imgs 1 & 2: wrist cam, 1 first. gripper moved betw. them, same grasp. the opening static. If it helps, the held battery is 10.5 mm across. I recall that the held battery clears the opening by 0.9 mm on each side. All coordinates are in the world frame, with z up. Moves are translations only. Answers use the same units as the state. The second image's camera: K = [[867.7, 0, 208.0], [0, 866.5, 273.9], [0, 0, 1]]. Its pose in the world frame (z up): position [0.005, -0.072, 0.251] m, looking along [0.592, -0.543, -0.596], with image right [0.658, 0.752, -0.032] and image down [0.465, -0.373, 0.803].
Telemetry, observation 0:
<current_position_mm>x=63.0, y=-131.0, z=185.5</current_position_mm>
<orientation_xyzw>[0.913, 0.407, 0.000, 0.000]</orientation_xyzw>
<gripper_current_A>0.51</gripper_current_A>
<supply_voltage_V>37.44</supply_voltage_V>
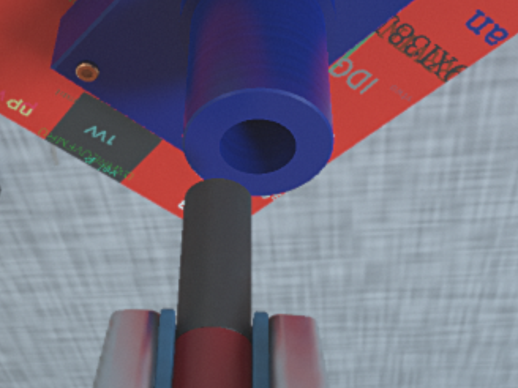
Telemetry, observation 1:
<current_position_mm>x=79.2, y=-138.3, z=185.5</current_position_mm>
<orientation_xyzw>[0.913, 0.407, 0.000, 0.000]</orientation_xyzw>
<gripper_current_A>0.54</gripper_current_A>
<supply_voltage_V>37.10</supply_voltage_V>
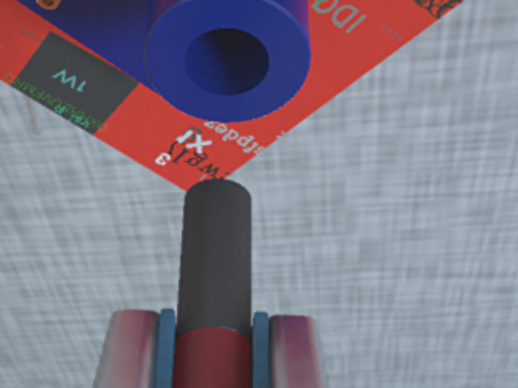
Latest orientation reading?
[0.913, 0.407, 0.000, 0.000]
